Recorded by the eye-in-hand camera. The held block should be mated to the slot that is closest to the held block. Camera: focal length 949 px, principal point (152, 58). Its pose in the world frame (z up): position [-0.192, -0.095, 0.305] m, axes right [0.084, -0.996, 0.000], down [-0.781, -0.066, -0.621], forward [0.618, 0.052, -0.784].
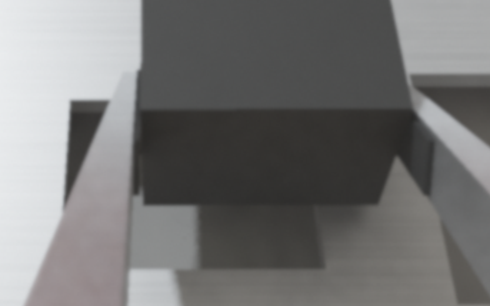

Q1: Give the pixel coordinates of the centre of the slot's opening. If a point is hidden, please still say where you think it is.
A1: (189, 179)

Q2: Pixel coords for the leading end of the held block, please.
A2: (254, 130)

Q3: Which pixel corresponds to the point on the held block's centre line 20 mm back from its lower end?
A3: (262, 74)

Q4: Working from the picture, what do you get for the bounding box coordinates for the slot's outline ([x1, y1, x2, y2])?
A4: [58, 99, 326, 269]

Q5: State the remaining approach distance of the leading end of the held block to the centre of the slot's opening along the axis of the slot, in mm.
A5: 3.3 mm

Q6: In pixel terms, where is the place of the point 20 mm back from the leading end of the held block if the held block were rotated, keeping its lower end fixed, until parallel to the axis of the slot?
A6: (263, 73)

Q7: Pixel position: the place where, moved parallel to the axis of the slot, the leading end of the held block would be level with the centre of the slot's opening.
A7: (253, 139)

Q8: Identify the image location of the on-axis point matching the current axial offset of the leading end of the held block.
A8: (190, 170)

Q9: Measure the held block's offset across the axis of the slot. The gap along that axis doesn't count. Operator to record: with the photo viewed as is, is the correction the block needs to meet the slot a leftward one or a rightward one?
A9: Leftward

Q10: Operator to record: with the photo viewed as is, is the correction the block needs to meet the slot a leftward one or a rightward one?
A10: Leftward

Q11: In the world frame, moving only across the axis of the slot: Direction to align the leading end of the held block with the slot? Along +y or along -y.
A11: +y

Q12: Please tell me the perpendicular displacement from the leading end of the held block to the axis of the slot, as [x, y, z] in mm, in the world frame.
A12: [-11.1, 13.1, 0.0]

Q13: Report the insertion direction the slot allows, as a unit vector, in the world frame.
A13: [0.00, 0.00, -1.00]

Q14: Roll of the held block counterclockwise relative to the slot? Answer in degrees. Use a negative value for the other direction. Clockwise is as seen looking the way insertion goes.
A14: 0

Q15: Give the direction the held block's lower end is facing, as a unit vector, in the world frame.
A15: [0.01, -0.01, -1.00]

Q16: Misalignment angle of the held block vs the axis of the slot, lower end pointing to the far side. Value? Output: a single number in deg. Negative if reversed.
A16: 0

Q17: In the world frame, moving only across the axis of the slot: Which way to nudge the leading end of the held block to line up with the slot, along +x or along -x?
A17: -x

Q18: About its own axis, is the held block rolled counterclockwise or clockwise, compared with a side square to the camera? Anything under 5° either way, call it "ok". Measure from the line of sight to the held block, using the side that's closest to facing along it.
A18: Counterclockwise

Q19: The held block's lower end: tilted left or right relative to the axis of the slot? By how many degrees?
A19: 0°

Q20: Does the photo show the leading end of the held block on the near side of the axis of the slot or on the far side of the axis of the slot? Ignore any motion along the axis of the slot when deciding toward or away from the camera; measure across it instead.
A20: Far side

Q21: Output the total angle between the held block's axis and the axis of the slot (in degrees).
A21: 1
